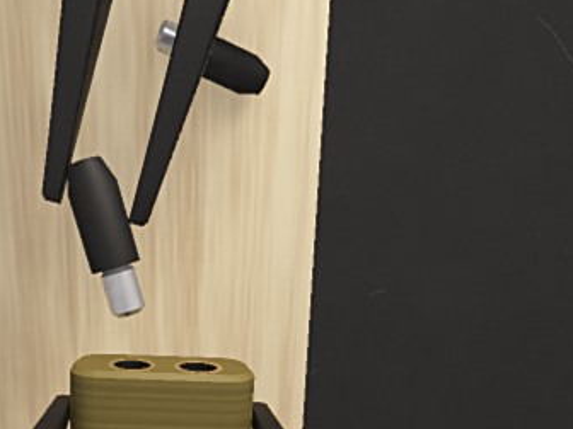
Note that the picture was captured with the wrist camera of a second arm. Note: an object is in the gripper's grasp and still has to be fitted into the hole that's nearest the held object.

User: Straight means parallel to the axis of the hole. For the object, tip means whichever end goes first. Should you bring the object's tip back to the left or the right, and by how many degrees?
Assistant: The left, 17.6°
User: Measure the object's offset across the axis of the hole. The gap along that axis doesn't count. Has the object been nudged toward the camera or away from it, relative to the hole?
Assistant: Away from it
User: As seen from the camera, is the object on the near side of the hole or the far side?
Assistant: far
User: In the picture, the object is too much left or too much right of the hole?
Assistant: Too much left
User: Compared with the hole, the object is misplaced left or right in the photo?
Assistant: Left
